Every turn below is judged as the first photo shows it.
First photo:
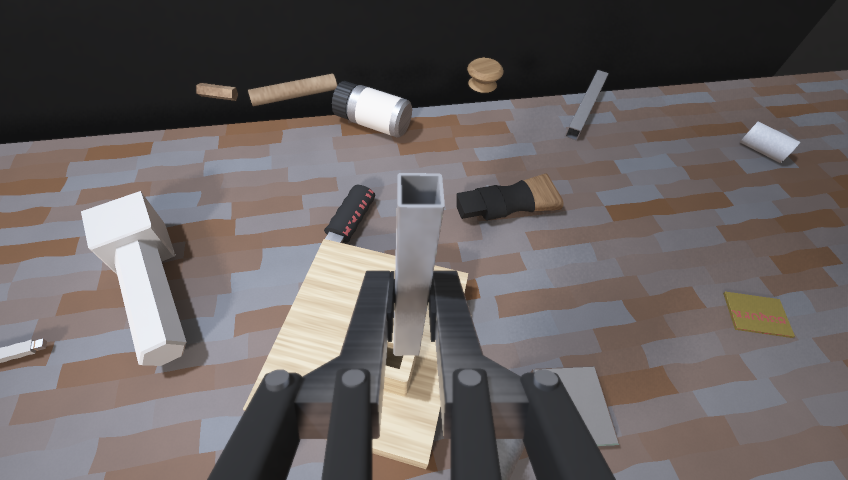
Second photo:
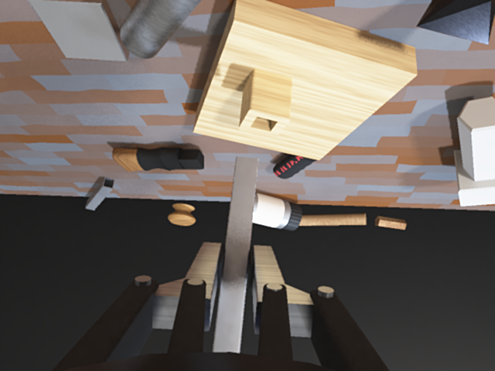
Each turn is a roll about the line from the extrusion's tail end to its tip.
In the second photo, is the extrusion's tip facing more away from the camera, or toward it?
away
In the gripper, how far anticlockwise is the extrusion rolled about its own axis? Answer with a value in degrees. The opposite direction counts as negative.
1
